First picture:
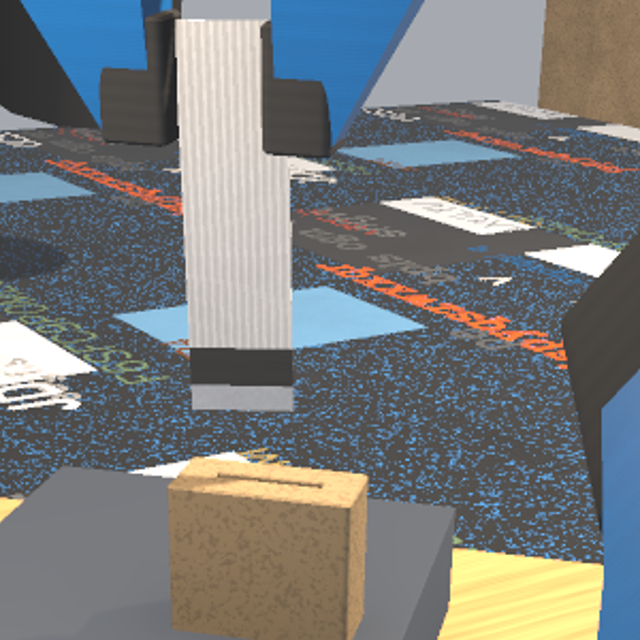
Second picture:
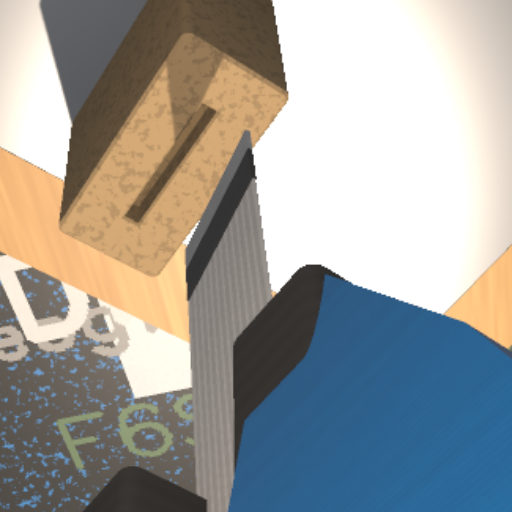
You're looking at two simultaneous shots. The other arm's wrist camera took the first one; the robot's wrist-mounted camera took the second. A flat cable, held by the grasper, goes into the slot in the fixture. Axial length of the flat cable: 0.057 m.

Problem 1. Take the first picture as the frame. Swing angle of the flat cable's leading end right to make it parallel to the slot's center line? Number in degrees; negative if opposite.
-1
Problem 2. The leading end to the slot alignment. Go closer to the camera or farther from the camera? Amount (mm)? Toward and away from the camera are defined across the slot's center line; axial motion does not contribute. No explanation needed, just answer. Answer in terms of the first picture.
Closer, 4.1 mm
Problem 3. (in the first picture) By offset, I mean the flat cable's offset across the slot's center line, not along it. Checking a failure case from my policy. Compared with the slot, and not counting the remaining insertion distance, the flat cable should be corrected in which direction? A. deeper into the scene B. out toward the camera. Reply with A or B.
B
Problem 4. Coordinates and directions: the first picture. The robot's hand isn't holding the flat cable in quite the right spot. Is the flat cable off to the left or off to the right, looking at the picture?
It's off to the left.
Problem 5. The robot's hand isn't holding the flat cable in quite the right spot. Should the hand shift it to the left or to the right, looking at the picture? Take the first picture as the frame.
It should shift it to the right.
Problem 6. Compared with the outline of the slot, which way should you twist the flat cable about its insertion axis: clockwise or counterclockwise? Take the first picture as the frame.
Twist it clockwise.
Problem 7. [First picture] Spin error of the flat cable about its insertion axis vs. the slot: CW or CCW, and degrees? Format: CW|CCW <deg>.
CCW 9
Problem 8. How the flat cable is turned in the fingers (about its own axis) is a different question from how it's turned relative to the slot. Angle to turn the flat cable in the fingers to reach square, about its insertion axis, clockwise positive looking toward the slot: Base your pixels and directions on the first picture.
+11°
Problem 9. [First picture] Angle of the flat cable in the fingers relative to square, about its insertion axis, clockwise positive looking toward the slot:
-11°
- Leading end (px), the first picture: (243, 409)
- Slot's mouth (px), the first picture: (269, 479)
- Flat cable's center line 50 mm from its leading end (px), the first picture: (232, 75)
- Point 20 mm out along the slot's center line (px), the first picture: (269, 357)
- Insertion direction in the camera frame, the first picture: [-0.03, 0.89, 0.46]
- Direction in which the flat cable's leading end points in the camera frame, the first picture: [-0.01, 0.89, 0.46]
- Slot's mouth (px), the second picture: (169, 166)
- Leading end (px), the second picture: (216, 193)
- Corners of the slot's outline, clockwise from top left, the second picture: (202, 104), (217, 112), (138, 224), (124, 217)
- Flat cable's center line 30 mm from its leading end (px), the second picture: (231, 366)
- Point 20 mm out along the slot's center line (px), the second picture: (169, 266)
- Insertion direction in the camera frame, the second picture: [-0.04, -0.69, 0.73]
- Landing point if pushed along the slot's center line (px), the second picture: (213, 145)
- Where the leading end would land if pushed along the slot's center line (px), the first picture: (243, 470)
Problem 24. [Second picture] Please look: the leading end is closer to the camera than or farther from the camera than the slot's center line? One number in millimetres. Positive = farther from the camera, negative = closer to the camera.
-2.6
